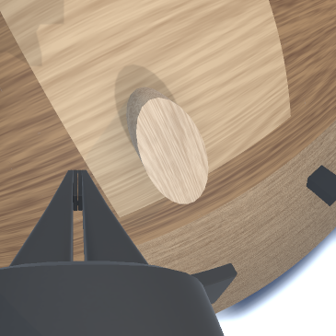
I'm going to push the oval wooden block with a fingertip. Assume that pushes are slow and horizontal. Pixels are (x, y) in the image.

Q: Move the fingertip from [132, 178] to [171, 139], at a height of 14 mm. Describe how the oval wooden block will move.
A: It slides along with almost no turn.
